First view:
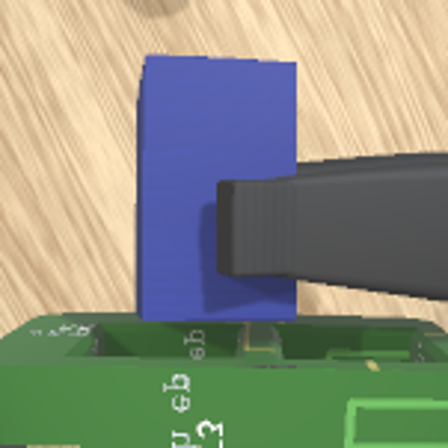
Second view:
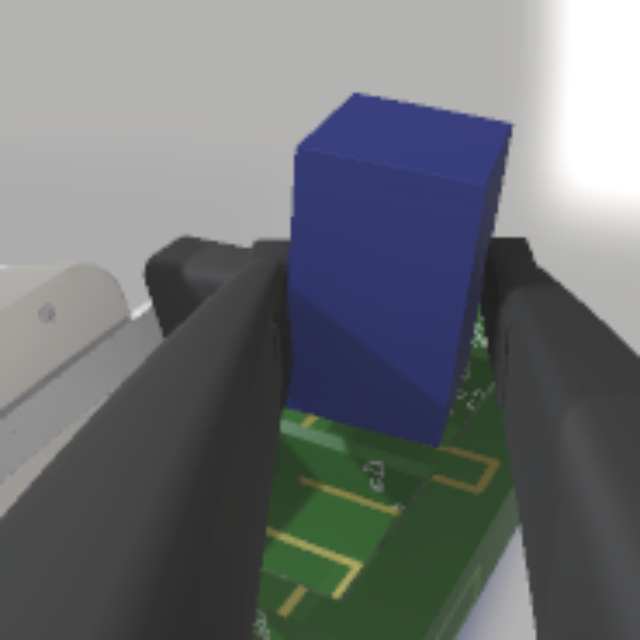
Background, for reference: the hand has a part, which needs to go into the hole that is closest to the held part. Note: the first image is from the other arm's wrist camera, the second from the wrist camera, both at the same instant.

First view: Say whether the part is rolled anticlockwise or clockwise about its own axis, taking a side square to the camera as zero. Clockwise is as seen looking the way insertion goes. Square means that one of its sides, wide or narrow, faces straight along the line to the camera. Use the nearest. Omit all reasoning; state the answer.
anticlockwise

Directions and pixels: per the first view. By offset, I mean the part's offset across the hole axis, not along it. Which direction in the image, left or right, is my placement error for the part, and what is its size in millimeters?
Right, 9.8 mm

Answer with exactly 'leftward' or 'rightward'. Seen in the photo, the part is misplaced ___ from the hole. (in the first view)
rightward

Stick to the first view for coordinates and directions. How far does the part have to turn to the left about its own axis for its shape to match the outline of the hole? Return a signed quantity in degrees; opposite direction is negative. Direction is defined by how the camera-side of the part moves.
12

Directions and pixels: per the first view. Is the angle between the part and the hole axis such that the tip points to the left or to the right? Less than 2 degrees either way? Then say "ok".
ok

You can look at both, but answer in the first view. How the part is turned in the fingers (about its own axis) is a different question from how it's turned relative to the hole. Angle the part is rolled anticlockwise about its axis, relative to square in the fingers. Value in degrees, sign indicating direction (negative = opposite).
-16

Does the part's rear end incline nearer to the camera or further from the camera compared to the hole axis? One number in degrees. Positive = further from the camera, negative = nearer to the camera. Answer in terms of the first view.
7
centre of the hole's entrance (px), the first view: (162, 338)
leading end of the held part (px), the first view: (209, 316)
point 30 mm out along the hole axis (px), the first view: (161, 197)
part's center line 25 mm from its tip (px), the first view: (209, 198)
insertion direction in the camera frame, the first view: [-0.01, 0.95, 0.30]
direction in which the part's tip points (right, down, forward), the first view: [-0.01, 0.98, 0.18]
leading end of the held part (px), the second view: (381, 381)
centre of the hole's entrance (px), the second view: (406, 377)
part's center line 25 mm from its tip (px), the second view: (395, 272)
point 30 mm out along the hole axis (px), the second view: (406, 246)
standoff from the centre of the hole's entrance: 4.9 mm
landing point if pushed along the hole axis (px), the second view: (381, 401)
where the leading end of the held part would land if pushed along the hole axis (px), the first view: (209, 339)
